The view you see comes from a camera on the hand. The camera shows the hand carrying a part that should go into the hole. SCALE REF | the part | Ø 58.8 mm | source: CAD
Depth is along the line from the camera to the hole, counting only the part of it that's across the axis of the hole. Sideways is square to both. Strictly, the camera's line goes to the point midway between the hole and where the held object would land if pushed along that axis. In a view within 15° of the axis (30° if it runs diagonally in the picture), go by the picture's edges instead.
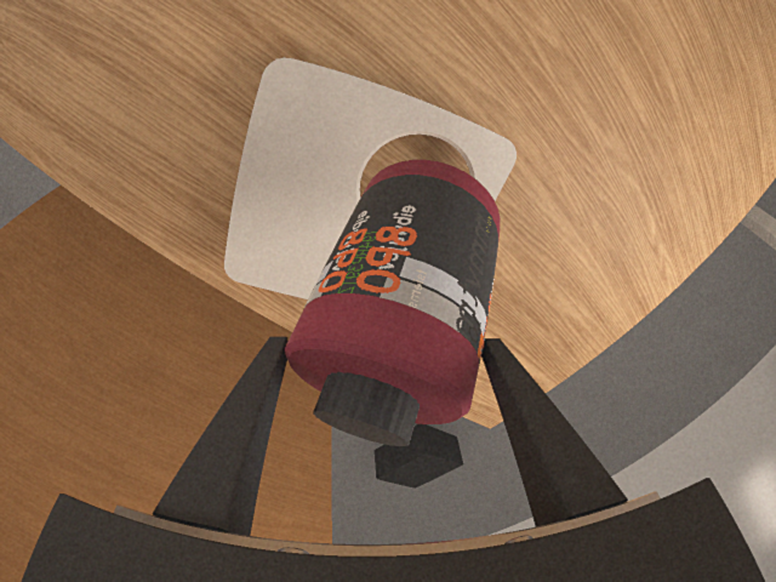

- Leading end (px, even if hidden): [431, 215]
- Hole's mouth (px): [417, 190]
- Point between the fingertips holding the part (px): [386, 345]
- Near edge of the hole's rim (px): [393, 140]
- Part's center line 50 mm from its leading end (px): [398, 314]
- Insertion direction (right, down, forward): [-0.09, -0.60, 0.80]
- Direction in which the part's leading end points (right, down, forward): [0.29, -0.79, 0.53]
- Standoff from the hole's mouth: 47.0 mm
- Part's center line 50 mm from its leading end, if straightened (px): [462, 284]
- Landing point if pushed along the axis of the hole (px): [414, 179]
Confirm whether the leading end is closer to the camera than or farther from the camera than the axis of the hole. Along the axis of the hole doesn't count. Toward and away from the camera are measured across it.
Closer
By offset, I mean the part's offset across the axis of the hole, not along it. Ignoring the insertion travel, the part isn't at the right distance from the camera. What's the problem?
It's too close to the camera.
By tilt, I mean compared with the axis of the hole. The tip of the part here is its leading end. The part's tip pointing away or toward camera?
toward
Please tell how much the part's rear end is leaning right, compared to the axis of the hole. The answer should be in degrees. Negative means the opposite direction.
-28
